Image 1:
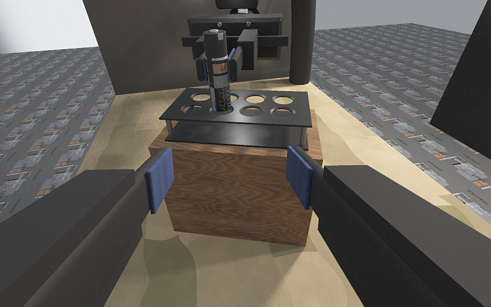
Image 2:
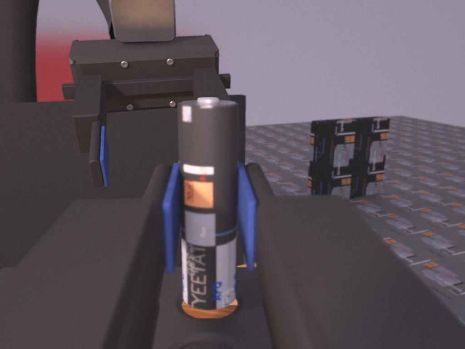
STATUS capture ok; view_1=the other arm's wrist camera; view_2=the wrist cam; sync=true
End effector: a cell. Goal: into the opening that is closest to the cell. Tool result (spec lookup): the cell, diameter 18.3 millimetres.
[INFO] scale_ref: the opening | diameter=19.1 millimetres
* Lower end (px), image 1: (221, 107)
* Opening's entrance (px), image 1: (221, 109)
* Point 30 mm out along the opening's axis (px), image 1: (218, 78)
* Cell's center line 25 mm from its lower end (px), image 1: (219, 81)
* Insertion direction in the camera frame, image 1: [0.03, 0.81, 0.59]
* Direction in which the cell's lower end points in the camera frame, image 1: [0.03, 0.80, 0.59]
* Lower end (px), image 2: (209, 295)
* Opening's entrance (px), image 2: (209, 299)
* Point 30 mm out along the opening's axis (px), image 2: (208, 218)
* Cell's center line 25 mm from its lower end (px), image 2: (209, 227)
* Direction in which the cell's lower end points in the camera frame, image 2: [-0.01, 0.96, 0.27]
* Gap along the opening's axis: 1.8 mm
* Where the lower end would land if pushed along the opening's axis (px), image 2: (209, 299)
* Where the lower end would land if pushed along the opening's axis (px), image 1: (221, 109)
